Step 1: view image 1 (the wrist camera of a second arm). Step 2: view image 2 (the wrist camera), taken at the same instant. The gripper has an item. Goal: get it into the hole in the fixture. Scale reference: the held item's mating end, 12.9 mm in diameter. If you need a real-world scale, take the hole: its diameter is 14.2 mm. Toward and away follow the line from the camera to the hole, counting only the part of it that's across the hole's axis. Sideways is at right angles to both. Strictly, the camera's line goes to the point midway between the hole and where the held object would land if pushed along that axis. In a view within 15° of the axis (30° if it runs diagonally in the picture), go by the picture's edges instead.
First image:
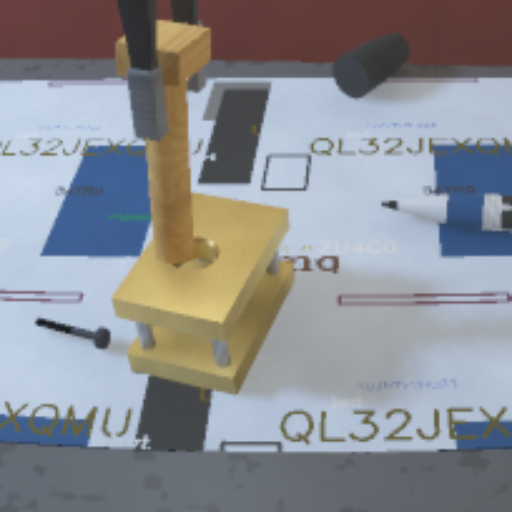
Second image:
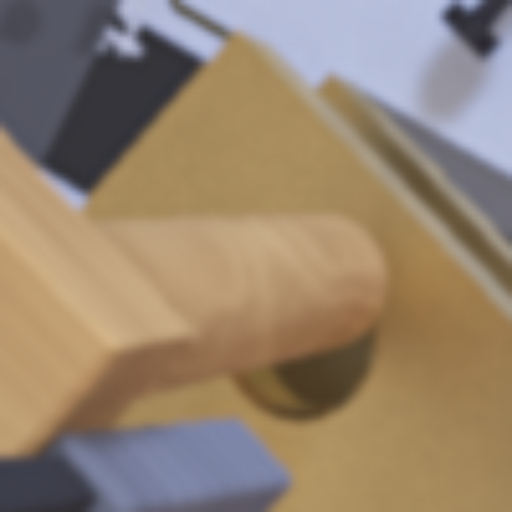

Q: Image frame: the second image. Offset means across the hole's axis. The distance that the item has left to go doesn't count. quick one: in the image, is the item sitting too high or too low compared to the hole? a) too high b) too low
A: a
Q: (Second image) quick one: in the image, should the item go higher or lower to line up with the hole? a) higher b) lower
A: b
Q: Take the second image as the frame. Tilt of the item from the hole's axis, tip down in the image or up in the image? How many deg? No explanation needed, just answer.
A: Up, 6°
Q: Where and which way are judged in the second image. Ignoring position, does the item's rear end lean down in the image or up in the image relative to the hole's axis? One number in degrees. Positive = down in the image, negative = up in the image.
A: +6
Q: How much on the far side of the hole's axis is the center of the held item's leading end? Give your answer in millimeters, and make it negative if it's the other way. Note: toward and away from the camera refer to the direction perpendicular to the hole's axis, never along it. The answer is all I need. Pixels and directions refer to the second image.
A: -2.3
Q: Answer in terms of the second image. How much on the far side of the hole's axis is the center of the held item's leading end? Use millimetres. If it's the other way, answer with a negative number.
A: -2.3
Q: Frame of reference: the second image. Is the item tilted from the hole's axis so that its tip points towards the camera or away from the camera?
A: Away
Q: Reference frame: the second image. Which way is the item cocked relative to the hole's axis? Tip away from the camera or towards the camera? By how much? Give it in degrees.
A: Away, 4°
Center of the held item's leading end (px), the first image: [174, 251]
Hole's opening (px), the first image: [194, 253]
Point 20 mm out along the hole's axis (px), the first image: [185, 202]
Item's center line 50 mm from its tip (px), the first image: [166, 107]
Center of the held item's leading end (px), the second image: [323, 281]
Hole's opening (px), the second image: [298, 338]
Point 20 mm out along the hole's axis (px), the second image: [204, 331]
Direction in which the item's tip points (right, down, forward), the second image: [0.23, -0.12, 0.97]
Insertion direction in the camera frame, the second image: [0.28, -0.01, 0.96]
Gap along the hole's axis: 0.9 mm
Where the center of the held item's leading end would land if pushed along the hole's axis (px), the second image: [326, 281]
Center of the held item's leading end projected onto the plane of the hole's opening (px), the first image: [175, 254]
